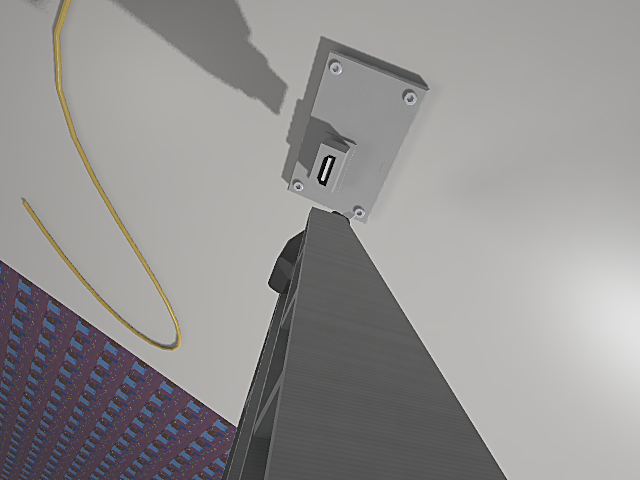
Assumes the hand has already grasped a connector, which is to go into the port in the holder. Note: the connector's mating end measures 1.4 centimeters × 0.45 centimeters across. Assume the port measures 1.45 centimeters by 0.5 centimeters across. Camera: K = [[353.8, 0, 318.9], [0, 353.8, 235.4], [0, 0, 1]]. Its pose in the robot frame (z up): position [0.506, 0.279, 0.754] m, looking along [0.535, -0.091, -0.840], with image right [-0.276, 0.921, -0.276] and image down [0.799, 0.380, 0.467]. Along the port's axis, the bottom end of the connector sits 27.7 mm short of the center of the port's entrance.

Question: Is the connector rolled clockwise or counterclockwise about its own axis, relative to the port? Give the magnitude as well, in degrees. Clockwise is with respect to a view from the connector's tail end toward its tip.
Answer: clockwise, 2 degrees
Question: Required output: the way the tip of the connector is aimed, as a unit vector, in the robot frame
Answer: [0.04, 0.22, -0.97]
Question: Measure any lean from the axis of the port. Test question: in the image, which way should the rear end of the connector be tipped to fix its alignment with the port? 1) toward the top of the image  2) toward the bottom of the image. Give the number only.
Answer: 2
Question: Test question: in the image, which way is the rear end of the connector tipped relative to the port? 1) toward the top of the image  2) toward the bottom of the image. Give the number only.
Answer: 1
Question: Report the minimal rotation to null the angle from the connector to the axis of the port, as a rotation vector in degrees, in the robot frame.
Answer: [-13, 2, 0]
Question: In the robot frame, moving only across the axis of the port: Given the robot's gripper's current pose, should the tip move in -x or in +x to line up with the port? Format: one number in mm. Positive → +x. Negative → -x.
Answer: -7.5
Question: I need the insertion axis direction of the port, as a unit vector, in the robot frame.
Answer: [0.00, 0.00, -1.00]
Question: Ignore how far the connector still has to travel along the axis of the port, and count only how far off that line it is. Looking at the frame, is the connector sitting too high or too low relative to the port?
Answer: Too low
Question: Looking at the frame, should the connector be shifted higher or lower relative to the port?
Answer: Higher
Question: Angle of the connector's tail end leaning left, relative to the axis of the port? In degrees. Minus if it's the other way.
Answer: 12
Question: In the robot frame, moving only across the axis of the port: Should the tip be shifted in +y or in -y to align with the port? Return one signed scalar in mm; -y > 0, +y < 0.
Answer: 17.6
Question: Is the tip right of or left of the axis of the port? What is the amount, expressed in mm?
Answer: right, 14.7 mm
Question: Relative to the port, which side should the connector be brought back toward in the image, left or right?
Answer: Left
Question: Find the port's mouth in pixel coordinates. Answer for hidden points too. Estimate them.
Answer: [325, 170]
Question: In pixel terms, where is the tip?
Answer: [343, 226]
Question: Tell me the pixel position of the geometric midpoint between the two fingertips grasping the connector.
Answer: [315, 240]
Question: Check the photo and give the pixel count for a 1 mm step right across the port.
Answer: 2.2
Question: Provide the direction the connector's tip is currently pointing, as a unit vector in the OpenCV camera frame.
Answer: [0.46, -0.34, 0.82]
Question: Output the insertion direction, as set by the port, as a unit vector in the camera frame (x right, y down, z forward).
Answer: [0.28, -0.47, 0.84]
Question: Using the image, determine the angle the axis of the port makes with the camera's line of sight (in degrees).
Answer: 24 degrees
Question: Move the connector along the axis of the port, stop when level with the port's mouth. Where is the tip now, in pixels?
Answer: [356, 199]
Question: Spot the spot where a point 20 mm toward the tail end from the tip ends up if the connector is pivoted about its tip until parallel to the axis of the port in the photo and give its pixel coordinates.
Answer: [330, 252]
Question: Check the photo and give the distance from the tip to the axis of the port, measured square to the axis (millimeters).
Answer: 19.2 mm
